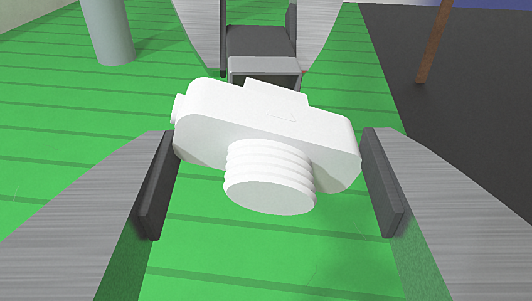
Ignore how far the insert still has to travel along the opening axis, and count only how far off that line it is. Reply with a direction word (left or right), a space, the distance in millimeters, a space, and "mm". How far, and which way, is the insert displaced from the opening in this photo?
right 1.2 mm
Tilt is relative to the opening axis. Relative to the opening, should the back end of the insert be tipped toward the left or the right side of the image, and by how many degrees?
Toward the right side, 6 degrees
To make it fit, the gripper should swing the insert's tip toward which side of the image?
Left
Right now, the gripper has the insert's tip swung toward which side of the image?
Right
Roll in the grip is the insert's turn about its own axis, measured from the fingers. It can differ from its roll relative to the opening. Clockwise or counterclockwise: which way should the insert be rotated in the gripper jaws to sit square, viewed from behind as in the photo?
Counterclockwise
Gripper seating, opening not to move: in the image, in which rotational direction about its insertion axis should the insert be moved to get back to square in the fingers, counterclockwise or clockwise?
Counterclockwise
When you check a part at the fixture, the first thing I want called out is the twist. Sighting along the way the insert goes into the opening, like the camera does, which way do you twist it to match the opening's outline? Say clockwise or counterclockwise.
counterclockwise
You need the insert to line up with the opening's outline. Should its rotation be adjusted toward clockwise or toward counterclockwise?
It should be adjusted toward counterclockwise.
